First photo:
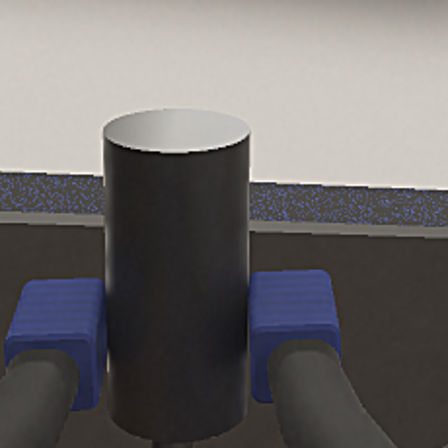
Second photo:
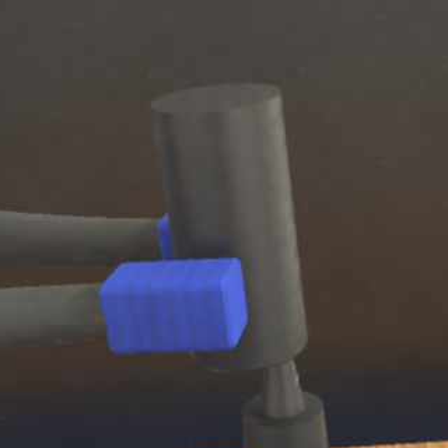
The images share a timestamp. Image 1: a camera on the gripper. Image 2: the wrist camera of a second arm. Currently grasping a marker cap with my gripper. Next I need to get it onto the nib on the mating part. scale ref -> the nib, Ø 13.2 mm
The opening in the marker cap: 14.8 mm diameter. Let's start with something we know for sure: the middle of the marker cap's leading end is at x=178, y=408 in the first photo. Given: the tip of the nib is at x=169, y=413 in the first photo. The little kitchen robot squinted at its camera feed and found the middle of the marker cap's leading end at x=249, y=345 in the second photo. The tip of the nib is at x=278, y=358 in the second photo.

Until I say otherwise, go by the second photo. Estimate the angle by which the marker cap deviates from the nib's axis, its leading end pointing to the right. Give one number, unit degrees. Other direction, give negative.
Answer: 2.3
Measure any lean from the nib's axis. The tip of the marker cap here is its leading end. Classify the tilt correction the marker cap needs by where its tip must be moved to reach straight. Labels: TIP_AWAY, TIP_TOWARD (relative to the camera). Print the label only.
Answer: TIP_TOWARD
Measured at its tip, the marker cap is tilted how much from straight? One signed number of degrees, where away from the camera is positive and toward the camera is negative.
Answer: +1.8°
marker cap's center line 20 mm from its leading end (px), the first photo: x=177, y=253
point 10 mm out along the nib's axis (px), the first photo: x=165, y=338
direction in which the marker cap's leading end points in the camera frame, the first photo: [-0.01, 0.97, 0.26]
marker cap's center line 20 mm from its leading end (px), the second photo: x=230, y=211
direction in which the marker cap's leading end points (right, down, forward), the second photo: [0.08, 0.90, 0.43]
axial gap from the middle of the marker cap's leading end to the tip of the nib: 2.5 mm
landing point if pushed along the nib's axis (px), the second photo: x=250, y=361
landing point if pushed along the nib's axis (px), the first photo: x=179, y=427
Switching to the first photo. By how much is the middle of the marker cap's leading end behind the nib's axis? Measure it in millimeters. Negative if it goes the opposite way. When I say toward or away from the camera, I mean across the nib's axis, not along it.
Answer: -3.9
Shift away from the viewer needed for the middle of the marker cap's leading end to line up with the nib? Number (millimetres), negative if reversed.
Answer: 3.9
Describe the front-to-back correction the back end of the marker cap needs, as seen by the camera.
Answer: Leaning away from the camera
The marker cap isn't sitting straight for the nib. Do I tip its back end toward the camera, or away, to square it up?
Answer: Away
